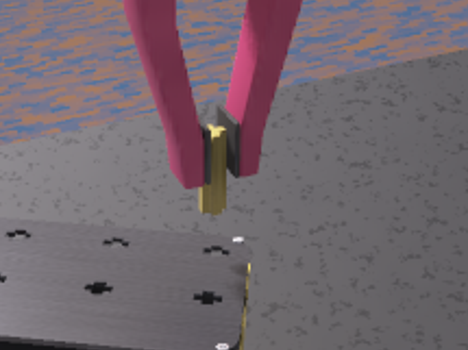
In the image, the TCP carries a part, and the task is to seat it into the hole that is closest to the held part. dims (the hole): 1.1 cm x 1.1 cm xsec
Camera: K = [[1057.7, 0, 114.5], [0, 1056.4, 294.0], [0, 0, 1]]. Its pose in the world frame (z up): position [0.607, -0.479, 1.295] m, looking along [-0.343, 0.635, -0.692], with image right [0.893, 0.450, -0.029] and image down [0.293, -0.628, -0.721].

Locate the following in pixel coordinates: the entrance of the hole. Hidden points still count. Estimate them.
(216,251)
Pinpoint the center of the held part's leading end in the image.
(212,209)
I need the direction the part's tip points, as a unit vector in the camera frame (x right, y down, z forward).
[0.06, 0.80, 0.59]
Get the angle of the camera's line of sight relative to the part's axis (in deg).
58.1 degrees
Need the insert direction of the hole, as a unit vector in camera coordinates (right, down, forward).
[-0.02, 0.89, 0.46]
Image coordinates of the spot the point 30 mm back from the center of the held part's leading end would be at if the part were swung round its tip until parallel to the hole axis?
(216,142)
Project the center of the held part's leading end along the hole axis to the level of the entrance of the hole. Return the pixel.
(209,253)
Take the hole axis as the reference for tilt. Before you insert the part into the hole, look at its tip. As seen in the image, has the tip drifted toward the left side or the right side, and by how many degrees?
The right side, 3.2 degrees
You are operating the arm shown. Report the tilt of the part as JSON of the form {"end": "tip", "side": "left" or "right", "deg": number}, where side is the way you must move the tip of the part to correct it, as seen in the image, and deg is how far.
{"end": "tip", "side": "left", "deg": 3.2}
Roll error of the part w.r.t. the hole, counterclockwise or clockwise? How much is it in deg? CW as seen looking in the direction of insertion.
Hard to tell from this view: probably between 8.0 degrees clockwise and 33.0 degrees counterclockwise. I'd look again from closer, or from another side.
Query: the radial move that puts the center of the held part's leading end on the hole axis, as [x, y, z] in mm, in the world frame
[1.9, 3.2, -0.7]
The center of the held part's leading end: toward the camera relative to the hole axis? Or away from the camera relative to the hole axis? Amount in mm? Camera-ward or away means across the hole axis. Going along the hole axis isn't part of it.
Can't tell exactly from this view: somewhere between 11.0 mm toward and 1.0 mm toward. A closer look or another angle would help.
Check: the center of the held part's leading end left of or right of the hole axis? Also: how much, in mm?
Left, 2.9 mm
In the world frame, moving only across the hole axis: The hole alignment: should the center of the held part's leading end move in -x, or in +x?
+x
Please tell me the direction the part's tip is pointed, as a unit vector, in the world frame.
[0.08, -0.10, -0.99]
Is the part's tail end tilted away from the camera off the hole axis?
No
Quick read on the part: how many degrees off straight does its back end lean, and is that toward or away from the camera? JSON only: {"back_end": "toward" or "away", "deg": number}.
{"back_end": "toward", "deg": 9.3}
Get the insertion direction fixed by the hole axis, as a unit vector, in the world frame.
[0.09, -0.27, -0.96]
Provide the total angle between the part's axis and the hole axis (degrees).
9.8 degrees
